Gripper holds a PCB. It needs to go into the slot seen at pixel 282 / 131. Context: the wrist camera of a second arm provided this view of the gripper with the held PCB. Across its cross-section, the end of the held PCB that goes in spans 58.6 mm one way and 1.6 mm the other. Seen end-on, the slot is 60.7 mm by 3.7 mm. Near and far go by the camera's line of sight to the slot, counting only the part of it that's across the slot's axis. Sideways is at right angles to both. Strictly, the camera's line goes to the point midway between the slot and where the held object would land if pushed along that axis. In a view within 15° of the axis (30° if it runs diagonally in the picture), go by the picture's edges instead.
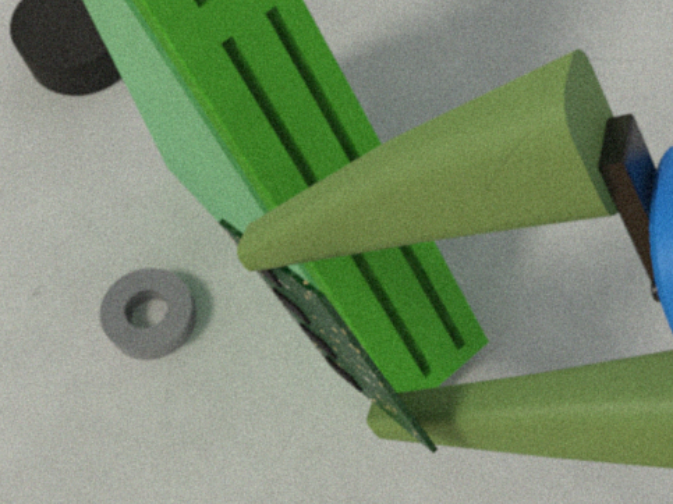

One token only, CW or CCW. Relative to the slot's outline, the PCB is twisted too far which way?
CCW

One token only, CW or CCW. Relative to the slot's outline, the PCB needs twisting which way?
CW

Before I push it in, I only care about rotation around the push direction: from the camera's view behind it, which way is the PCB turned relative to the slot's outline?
Counterclockwise

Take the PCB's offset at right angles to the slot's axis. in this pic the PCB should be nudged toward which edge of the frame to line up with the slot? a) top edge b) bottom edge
a
